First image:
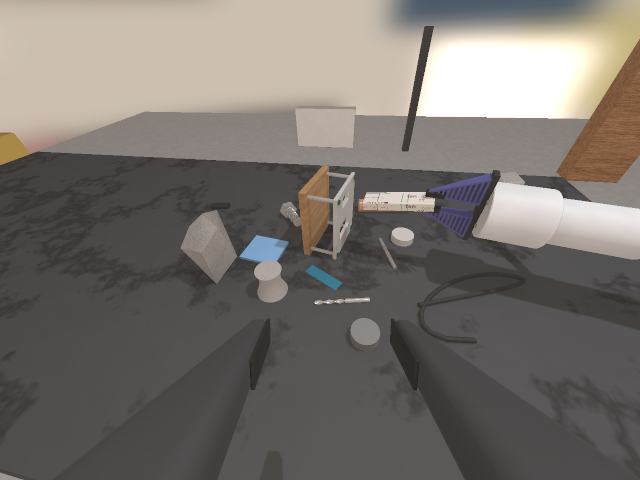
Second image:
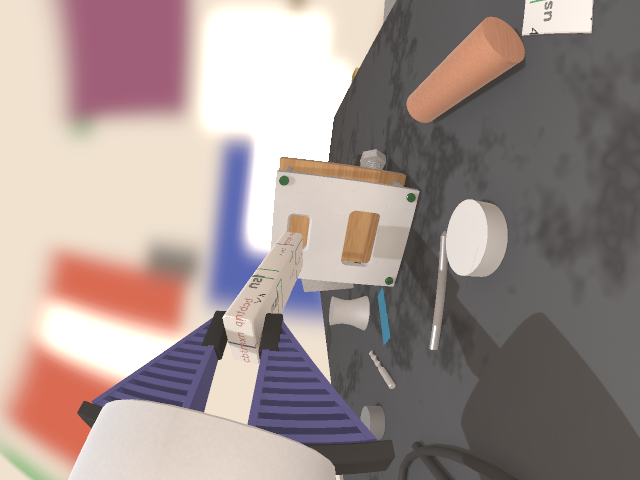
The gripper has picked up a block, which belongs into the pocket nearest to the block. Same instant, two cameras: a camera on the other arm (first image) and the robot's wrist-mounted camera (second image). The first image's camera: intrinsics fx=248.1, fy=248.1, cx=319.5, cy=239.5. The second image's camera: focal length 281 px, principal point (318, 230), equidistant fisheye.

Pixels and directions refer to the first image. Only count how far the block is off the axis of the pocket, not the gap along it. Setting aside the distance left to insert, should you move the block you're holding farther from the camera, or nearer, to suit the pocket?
Farther
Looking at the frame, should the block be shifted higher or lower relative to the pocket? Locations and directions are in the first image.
Lower
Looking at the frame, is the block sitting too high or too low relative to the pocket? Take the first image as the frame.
Too high
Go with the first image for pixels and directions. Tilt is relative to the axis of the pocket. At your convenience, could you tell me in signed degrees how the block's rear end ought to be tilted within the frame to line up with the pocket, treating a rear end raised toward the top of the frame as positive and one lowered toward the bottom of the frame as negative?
-9°
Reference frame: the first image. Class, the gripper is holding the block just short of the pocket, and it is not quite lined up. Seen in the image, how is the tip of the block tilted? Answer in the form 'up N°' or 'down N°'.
down 9°
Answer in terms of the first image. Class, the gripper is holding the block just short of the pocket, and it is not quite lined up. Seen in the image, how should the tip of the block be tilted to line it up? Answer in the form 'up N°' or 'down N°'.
up 9°
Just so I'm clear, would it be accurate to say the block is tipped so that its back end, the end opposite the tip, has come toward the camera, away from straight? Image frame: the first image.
Yes
